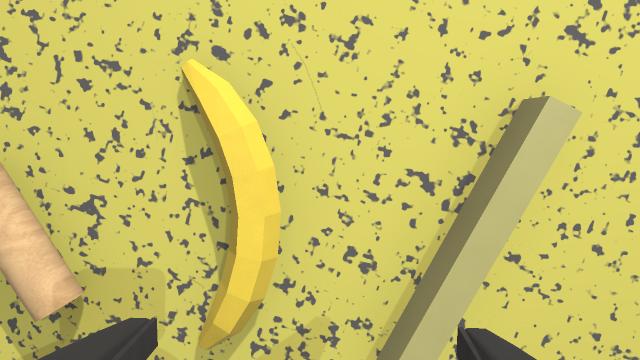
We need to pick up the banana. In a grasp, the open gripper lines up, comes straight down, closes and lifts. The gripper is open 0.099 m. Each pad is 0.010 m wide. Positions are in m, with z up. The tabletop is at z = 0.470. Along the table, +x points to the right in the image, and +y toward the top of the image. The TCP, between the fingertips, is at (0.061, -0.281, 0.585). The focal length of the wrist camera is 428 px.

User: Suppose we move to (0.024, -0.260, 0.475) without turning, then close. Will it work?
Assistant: Yes

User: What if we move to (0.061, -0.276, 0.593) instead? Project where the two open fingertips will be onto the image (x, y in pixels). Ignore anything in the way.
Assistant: (145, 329) and (464, 339)

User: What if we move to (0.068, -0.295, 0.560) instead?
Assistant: (205, 333) and (457, 341)

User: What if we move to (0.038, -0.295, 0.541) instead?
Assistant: (150, 312) and (375, 318)

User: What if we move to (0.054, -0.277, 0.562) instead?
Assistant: (166, 291) and (424, 298)
